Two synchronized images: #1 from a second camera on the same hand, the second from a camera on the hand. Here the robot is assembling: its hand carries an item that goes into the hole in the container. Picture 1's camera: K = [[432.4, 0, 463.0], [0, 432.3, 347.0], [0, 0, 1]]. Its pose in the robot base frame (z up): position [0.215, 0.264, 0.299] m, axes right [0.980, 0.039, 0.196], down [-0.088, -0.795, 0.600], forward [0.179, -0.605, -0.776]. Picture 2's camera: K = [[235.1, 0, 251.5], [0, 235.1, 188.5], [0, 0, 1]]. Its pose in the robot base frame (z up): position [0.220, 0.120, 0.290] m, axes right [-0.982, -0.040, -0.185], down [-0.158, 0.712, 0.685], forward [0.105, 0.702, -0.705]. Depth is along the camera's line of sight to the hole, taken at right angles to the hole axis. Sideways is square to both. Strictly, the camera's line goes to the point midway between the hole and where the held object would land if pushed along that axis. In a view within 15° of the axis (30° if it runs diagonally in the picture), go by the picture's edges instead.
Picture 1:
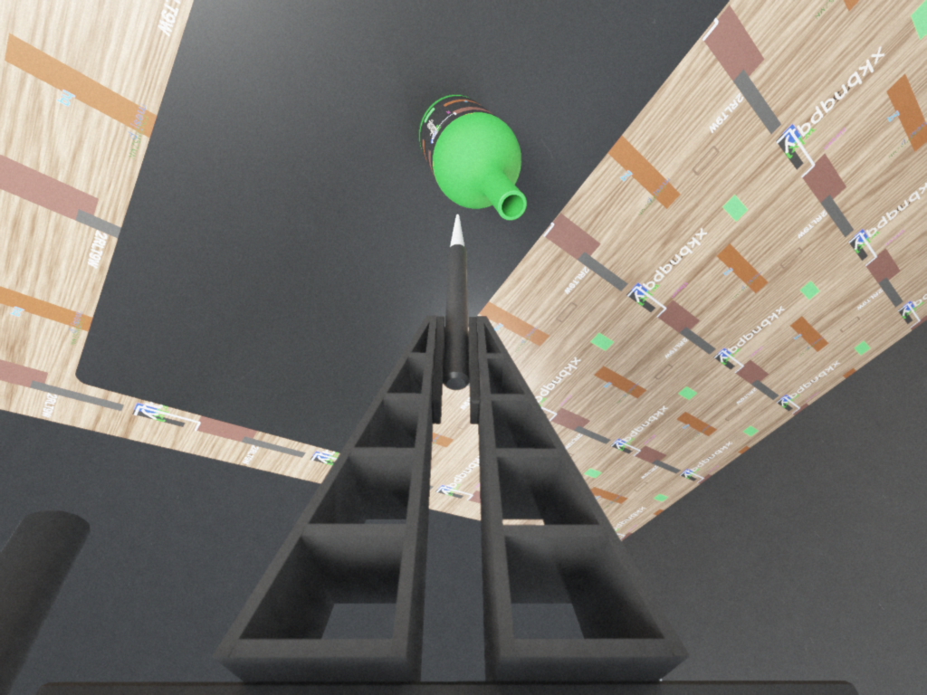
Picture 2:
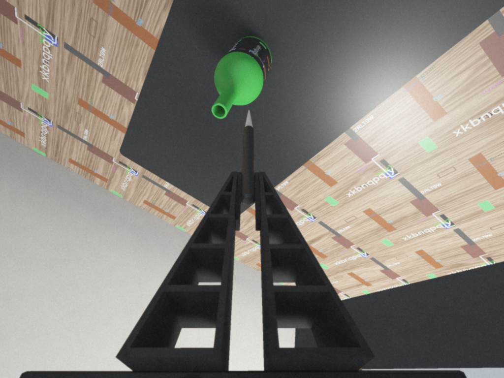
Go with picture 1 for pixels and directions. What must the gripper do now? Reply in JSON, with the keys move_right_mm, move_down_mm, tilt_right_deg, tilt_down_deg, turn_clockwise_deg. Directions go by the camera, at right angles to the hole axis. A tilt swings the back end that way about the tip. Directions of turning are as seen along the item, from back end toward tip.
{"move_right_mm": 23.0, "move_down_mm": -2.4, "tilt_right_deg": 11, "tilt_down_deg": -3, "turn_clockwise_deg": 0}
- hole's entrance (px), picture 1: (512, 205)
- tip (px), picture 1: (457, 215)
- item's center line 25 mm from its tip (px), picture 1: (457, 245)
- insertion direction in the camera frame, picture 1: [-0.20, -0.60, 0.78]
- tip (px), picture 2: (248, 111)
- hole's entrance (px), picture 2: (219, 111)
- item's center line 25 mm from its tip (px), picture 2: (248, 126)
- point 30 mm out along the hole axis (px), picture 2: (206, 131)
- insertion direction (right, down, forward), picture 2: [0.18, -0.68, 0.70]
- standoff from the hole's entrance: 0.3 mm
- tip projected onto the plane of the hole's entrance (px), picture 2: (249, 110)
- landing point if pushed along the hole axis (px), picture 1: (457, 215)
